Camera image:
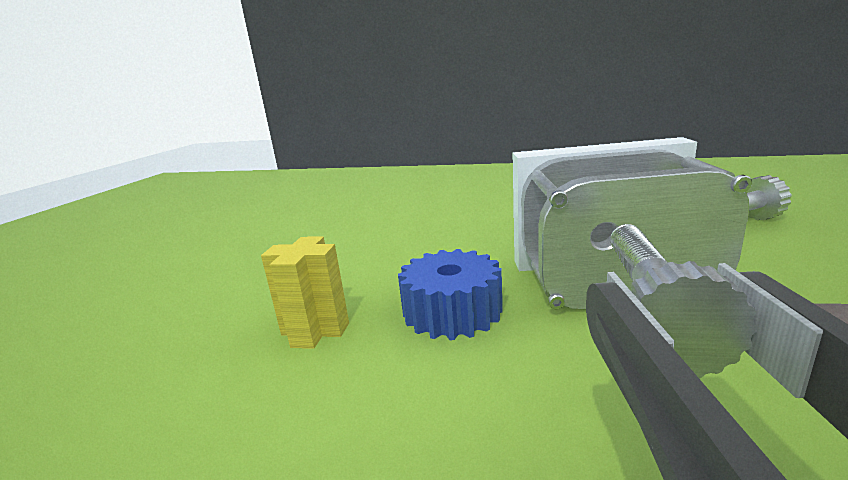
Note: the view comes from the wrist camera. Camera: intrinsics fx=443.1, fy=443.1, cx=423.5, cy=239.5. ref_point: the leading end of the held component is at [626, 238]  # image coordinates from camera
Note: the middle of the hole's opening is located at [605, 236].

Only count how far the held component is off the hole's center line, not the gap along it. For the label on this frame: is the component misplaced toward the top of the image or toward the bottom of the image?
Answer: Top
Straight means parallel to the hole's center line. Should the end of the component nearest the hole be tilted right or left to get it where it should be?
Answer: left
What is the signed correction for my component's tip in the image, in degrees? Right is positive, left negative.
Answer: -10°
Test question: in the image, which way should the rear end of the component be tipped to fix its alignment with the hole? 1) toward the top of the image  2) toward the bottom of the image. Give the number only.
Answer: 2
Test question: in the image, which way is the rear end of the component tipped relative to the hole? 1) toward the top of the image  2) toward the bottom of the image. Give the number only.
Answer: 1
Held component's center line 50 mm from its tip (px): [678, 312]
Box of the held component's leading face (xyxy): [610, 224, 642, 251]
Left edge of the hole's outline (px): [591, 236]
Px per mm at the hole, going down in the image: 2.5
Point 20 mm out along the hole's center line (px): [627, 258]
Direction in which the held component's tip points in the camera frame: [0.19, -0.33, 0.92]
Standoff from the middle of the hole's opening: 21 mm
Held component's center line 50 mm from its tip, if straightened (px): [720, 323]
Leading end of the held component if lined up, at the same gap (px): [629, 259]
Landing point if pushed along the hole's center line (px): [602, 216]
